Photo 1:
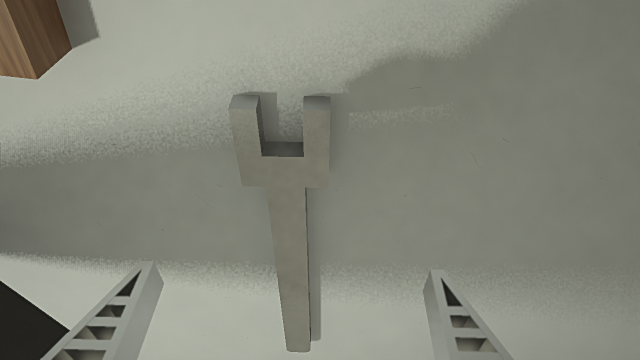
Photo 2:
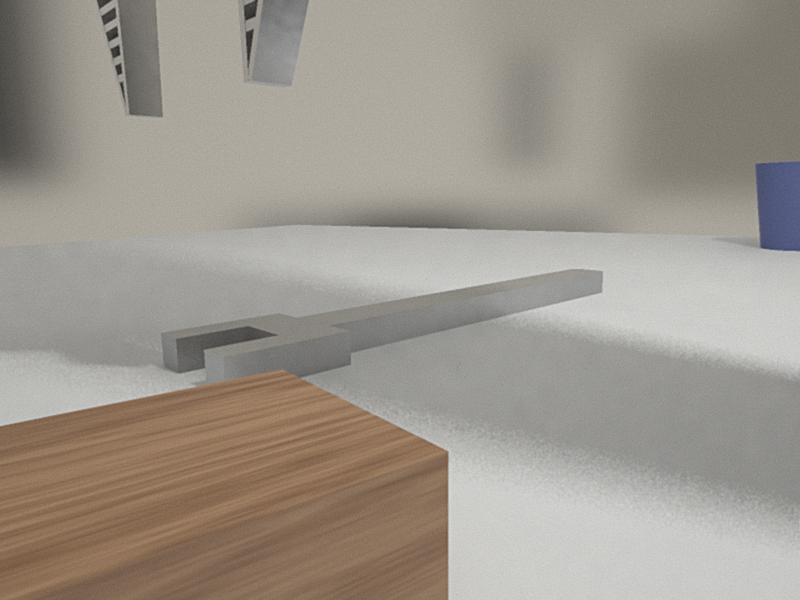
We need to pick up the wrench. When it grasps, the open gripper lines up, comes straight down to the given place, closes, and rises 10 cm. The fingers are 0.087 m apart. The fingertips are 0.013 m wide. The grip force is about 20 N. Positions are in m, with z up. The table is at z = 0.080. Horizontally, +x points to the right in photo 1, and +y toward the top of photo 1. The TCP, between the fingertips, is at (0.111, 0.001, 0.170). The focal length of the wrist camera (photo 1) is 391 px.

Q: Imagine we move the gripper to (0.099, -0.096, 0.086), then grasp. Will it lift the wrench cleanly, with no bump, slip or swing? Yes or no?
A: Yes
